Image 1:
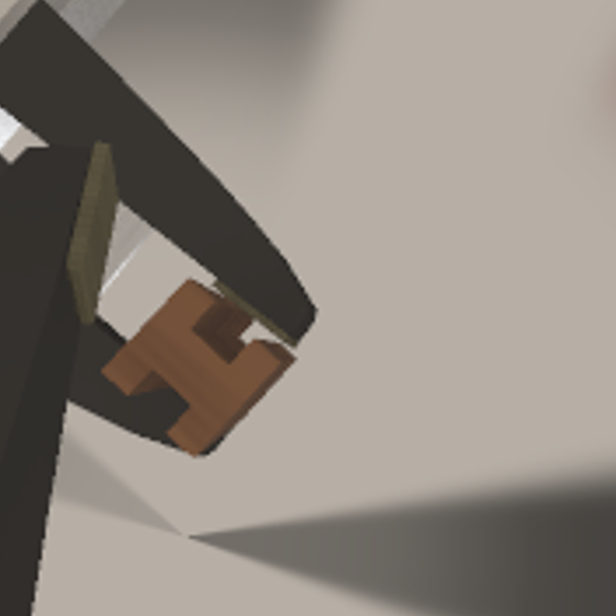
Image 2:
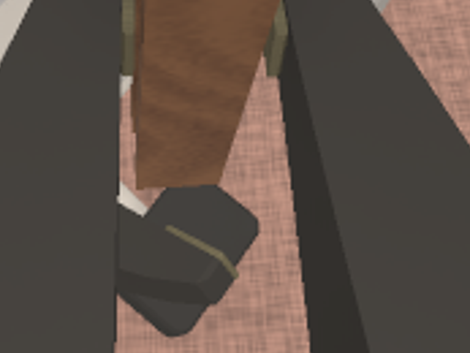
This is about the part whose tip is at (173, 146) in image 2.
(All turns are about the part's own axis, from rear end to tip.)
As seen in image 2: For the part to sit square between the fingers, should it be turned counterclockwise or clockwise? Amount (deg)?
Clockwise, 5°
